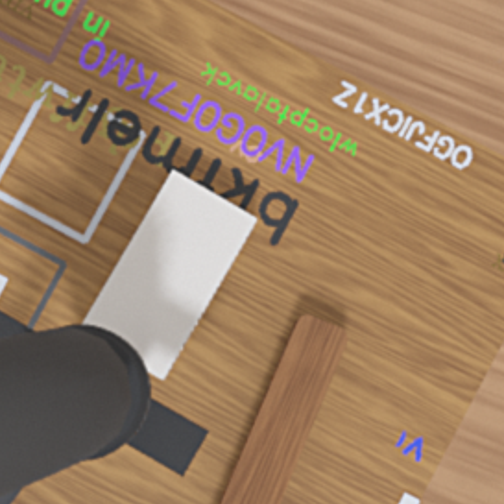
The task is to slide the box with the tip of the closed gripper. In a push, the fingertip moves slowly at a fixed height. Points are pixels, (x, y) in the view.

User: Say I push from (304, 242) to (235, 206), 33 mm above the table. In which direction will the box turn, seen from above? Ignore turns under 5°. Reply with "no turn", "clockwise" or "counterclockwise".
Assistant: counterclockwise
